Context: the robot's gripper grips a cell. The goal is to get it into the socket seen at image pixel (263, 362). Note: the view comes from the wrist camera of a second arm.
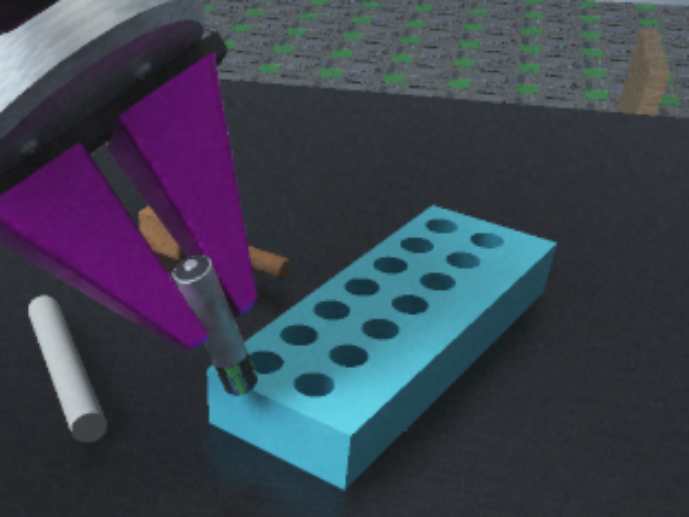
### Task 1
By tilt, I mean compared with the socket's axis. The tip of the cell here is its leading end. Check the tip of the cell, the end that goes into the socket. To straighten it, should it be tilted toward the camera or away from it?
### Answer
Toward the camera
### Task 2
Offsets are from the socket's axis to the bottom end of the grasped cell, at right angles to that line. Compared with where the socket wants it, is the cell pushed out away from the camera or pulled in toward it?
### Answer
Pulled in
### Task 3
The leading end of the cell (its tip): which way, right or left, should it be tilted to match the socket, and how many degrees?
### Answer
Left, 17°
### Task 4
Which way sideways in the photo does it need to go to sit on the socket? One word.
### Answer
right
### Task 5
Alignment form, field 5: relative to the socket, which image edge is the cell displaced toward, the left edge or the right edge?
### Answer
Left edge
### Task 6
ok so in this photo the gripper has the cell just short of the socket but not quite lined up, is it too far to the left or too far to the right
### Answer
too far to the left
